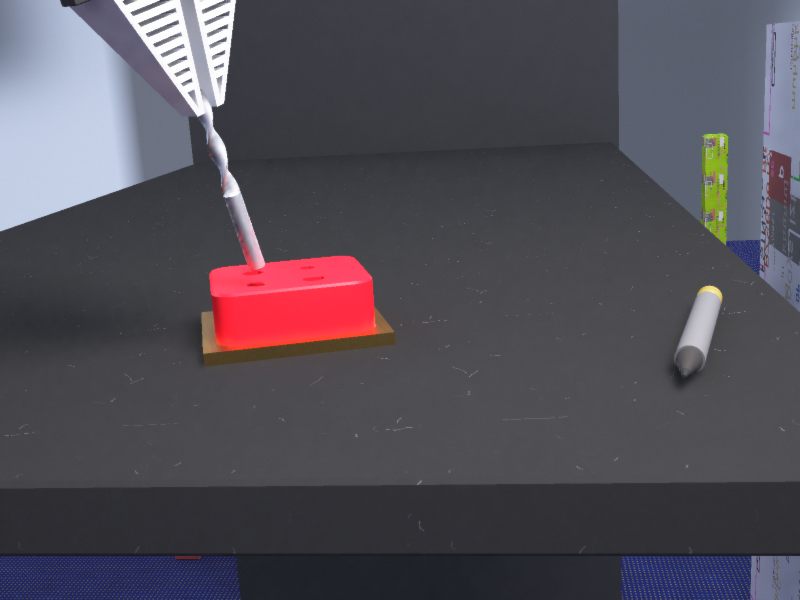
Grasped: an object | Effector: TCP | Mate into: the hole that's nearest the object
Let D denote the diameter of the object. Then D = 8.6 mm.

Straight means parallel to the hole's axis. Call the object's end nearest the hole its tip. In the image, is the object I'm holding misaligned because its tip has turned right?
Yes

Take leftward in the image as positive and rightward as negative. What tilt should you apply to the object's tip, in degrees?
13°

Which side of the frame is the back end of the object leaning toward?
Left

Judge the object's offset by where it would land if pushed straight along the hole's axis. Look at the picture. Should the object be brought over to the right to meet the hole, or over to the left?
left

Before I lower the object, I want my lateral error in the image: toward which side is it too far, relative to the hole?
The right.

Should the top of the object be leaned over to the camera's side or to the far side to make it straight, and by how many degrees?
To the far side, 12 degrees.

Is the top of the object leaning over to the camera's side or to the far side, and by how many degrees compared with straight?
To the camera's side, 12 degrees.
